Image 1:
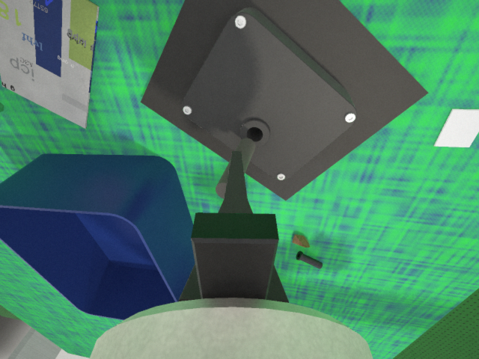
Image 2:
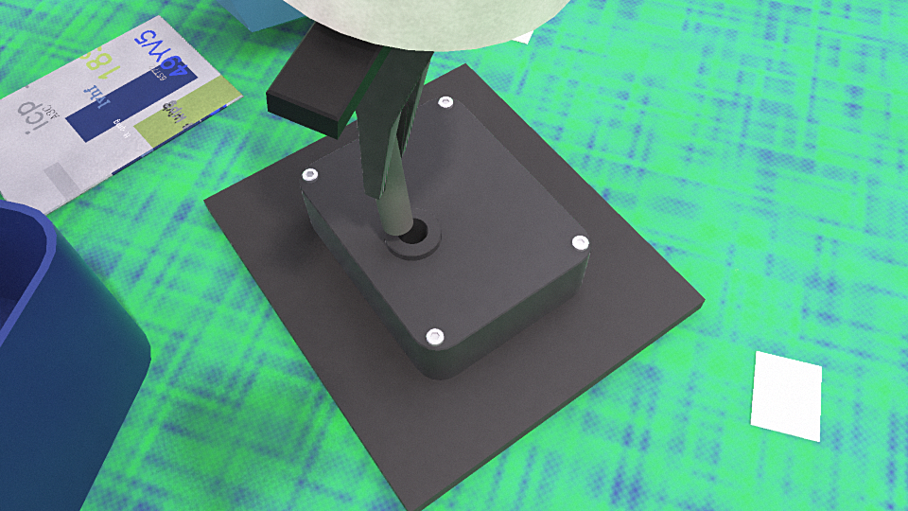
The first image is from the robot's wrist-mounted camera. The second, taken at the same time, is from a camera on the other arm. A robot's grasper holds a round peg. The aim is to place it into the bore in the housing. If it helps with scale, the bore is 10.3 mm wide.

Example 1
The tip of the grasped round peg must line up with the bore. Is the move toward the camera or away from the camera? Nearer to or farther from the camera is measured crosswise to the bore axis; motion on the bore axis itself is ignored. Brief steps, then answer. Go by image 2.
Image 2: tip at (397, 223), bore at (412, 230)
Image 1: tip at (247, 145), bore at (254, 134)
Let g be the gap along the axis, d the offset away from image 2's camera, and s the offset to the right in image 2
s ≈ -4.5 mm
In image 2 it looks 3.0 mm out along the axis: 0.56 g + 0.83 d + 0.01 s = 3.0
In image 1 it looks 7.4 mm out along the axis: 0.5 g - 0.69 d - 0.53 s = 7.4
Solving: g = 7.8 mm, d = -1.6 mm
So: away
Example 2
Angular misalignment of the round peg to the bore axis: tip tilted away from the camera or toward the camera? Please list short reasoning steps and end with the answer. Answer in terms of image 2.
Tip at (397, 223)
20 mm back along its center line: (388, 181)
If it were straight, that would be at (392, 185)
The difference has a component of 3.8 px away from the camera
At about 2.67 px/mm, that's 3.8 / 2.67 = 1.4 mm
Its back end leans asin(1.4 / 20) = 4° that way, so its tip points toward the camera
So: toward
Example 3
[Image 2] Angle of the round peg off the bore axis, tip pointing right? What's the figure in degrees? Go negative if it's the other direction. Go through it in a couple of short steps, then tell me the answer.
Tip at (397, 223)
20 mm back along its center line: (388, 181)
If it were straight, that would be at (392, 185)
The difference has a component of 3.7 px left
At about 3.36 px/mm, that's 3.7 / 3.36 = 1.1 mm
Its back end leans asin(1.1 / 20) = 3° that way, so its tip points right
So: +3
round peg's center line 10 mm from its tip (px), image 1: (243, 153)
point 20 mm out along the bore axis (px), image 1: (250, 151)
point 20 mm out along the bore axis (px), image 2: (408, 194)
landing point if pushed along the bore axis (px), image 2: (399, 236)
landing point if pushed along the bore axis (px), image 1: (249, 139)
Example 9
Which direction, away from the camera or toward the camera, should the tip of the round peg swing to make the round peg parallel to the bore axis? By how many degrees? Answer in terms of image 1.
toward, 1°
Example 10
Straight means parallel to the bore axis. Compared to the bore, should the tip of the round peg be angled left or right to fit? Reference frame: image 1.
Left.
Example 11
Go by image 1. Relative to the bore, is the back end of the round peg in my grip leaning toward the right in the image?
No
